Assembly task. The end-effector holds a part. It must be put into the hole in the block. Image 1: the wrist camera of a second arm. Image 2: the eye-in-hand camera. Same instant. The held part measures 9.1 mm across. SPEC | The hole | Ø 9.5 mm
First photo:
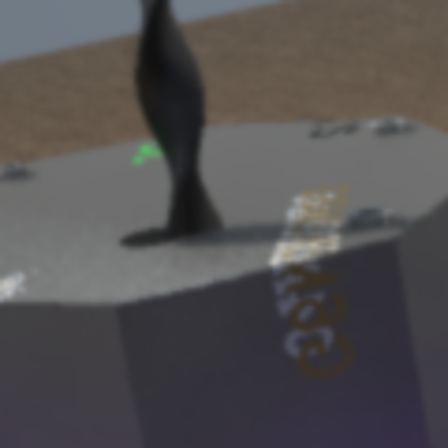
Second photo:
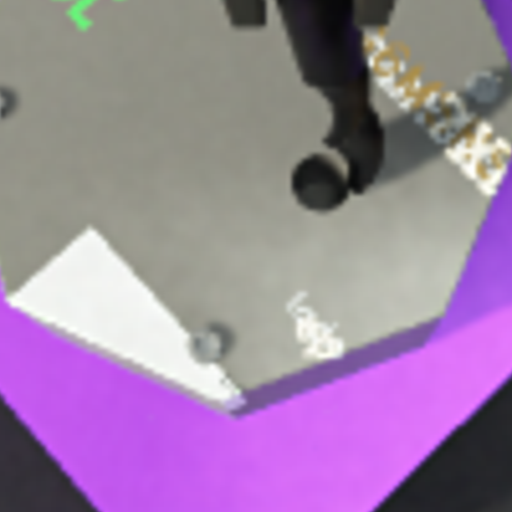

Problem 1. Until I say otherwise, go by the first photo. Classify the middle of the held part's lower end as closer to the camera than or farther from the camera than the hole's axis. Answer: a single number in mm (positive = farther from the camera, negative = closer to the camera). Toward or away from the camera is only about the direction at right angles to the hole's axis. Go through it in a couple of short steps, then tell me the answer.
The first photo: bottom at (195, 233), hole at (153, 237)
The second photo: bottom at (361, 167), hole at (321, 182)
Let g be the gap along the axis, d the offset away from the first photo's camera, and s the offset to the right in the first photo
s ≈ 5.5 mm
In the first photo it looks -0.4 mm out along the axis: 0.97 g + 0.25 d = -0.4
In the second photo it looks 6.3 mm across the axis (right is positive): -0.83 d + 0.56 s = 6.3
Solving: g = 0.6 mm, d = -3.9 mm
So: -3.9
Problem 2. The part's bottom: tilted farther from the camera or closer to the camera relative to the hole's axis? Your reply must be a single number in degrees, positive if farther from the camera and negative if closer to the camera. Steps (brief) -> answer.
If it were straight, the part would be seen about 75° from end-on
It's seen about 84° from end-on
Its back end leans 84 - 75 = 9° farther from the camera, so its bottom points closer to the camera
So: -9
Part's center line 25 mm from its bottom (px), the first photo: (162, 45)
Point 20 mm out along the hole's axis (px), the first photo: (128, 90)
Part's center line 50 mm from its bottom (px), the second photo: (323, 27)
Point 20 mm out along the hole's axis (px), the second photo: (322, 148)
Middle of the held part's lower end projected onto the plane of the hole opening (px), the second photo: (361, 168)
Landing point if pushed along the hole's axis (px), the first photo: (196, 237)
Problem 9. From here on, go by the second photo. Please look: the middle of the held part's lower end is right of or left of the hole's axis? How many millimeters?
Right, 6.3 mm
